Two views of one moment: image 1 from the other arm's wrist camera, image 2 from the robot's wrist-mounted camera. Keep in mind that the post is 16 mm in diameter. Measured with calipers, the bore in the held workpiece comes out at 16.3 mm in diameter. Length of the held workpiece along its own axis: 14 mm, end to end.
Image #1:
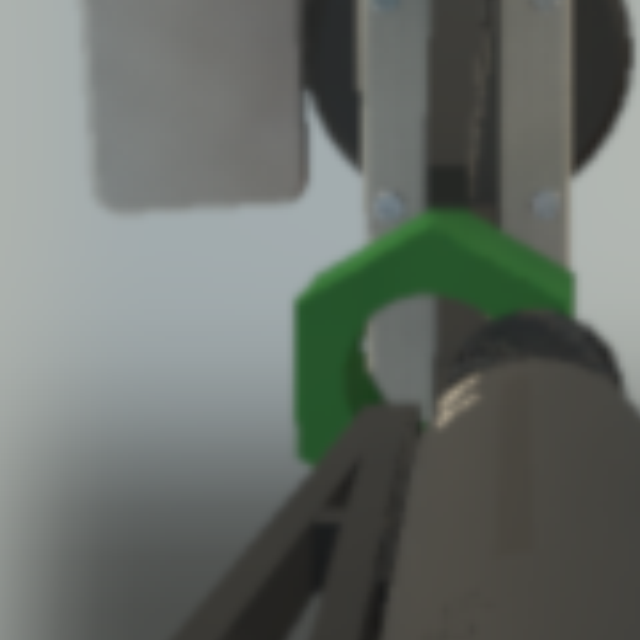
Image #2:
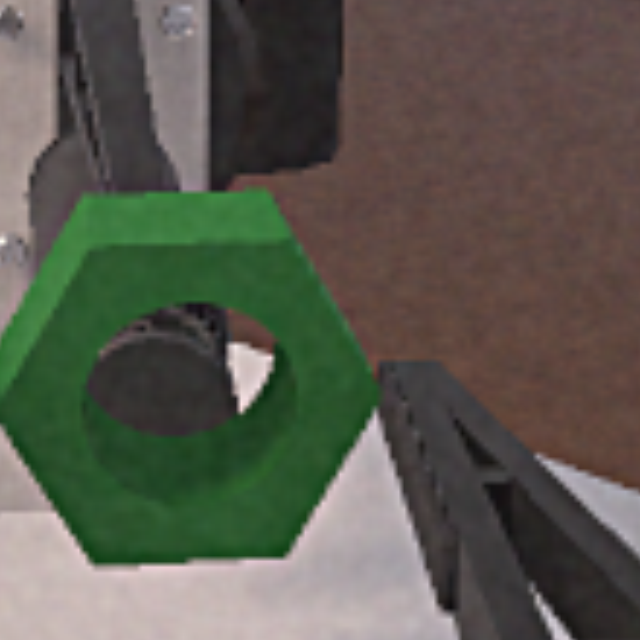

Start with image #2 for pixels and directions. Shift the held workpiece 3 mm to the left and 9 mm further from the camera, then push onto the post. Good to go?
No. Tilt the held workpiece's back end 4 deg nearer to the camera, pivoting on its leading end. Then make that move, and push it straight on.
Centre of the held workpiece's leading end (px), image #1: [431, 381]
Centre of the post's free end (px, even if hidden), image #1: [535, 392]
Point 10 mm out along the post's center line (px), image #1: [534, 363]
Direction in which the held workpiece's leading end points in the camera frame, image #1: [0.01, 0.10, -0.99]
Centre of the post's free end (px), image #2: [151, 419]
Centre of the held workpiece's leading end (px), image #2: [175, 342]
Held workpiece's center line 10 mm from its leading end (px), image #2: [186, 388]
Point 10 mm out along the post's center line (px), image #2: [159, 457]
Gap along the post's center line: 10 mm
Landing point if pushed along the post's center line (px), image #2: [167, 311]
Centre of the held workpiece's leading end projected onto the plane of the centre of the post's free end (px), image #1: [426, 410]
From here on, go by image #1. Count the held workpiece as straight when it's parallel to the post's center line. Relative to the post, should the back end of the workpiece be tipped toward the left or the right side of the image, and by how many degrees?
Toward the left side, 4 degrees
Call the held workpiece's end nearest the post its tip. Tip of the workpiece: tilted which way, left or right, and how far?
4° to the left
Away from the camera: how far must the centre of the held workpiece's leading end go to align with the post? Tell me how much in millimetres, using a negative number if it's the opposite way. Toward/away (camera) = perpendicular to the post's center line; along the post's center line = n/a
-2
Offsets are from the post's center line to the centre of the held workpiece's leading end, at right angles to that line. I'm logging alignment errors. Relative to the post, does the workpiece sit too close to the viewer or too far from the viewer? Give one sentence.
It sits too far from the viewer.
